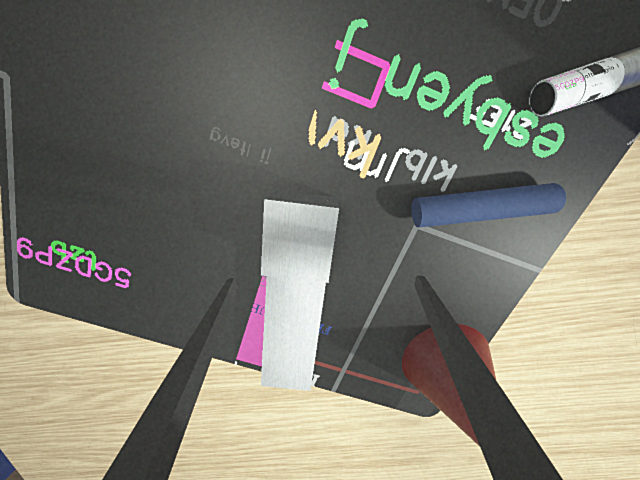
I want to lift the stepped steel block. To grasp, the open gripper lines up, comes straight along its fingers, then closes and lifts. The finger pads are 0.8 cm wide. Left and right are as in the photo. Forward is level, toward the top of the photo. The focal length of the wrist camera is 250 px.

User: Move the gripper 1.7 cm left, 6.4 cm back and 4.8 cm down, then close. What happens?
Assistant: It swings in the fingers, since they grip too far from its center of mass.
